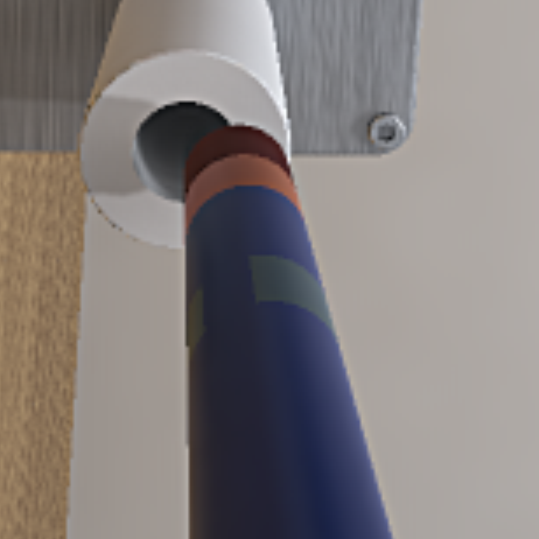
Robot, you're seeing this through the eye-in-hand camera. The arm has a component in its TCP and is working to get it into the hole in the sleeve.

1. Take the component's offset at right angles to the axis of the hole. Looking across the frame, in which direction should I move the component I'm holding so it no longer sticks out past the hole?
To the left.
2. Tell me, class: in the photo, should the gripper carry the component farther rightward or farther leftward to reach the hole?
It should carry it farther leftward.
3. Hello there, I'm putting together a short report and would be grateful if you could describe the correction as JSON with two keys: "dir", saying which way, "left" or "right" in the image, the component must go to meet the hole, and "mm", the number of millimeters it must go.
{"dir": "left", "mm": 6.6}
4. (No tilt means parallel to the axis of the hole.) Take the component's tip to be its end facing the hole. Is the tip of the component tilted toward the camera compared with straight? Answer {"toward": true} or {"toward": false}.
{"toward": false}
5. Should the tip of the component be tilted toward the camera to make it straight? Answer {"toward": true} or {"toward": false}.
{"toward": true}
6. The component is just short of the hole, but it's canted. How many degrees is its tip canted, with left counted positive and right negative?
+2°
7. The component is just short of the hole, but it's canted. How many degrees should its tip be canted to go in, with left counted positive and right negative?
-2°
